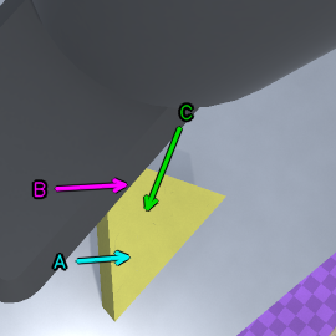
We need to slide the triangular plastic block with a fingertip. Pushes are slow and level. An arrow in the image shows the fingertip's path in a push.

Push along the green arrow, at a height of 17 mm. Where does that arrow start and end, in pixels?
From (179, 128) to (147, 208)

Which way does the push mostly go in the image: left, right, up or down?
down

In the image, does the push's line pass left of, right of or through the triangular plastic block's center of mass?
Through it

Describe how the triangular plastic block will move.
It slides along with almost no turn.
